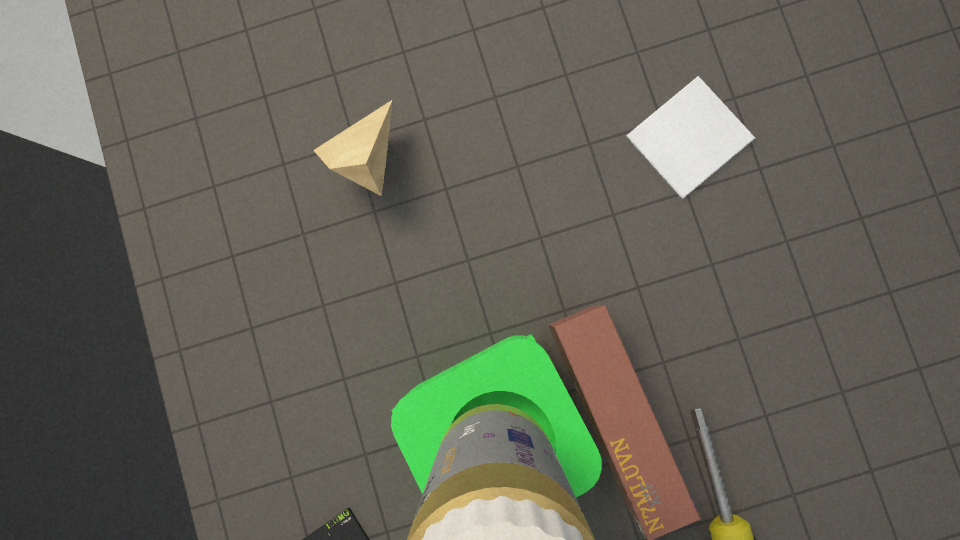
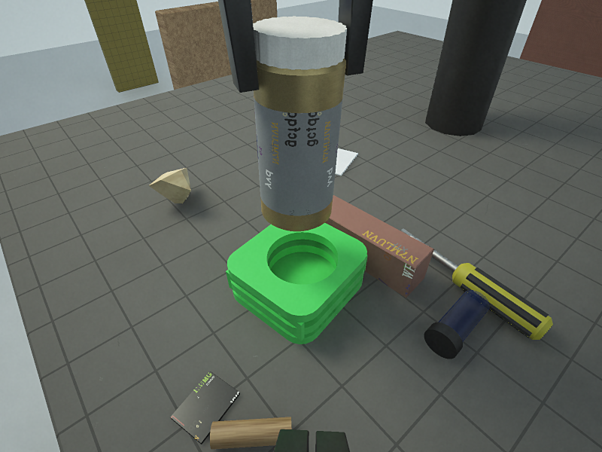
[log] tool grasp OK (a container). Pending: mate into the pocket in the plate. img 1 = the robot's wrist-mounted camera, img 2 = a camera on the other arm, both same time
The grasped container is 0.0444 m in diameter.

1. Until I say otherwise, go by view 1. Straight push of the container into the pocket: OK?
Not yet. Shift the container 5 mm toward the bottom of the picture. Then guide it straight in.

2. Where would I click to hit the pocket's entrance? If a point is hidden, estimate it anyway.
x=501, y=446

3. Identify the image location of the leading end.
x=495, y=462

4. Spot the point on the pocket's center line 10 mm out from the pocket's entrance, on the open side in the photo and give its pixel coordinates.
x=501, y=453

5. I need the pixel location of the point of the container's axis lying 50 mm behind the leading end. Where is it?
x=498, y=517

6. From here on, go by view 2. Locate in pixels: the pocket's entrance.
x=302, y=256

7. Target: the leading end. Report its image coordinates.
x=296, y=210

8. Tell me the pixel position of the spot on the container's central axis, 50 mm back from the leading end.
x=297, y=138

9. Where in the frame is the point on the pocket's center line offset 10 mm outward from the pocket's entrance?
x=302, y=246

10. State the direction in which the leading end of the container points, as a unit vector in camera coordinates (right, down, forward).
[-0.02, 0.75, 0.66]

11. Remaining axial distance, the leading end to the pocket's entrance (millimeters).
38 mm

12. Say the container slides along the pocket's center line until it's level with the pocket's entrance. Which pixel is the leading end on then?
x=297, y=252

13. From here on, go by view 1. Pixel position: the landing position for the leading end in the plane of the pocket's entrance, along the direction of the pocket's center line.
x=496, y=436

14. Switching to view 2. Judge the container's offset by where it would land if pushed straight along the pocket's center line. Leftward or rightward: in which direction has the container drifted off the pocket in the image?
Leftward
